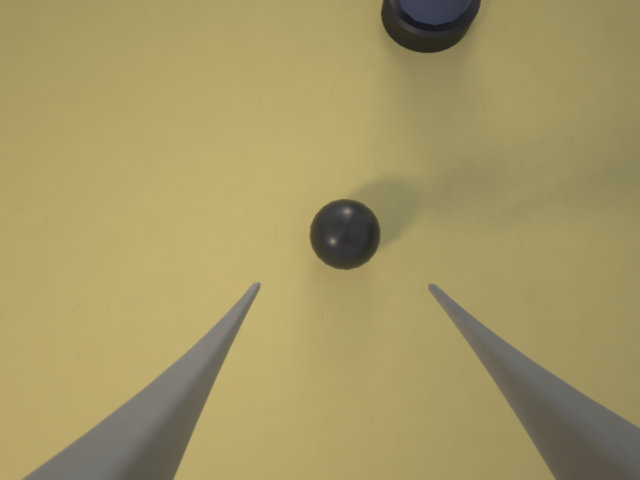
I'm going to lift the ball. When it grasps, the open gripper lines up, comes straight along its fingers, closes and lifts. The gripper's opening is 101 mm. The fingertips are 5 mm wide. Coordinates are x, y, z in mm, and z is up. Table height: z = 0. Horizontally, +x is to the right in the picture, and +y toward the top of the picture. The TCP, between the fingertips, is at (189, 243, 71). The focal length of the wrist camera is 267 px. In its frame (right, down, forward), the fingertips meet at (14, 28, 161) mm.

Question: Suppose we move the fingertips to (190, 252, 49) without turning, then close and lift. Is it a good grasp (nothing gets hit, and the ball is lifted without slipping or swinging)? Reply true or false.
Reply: false

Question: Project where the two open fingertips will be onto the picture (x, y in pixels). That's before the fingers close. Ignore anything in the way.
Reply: (270, 271) and (417, 272)
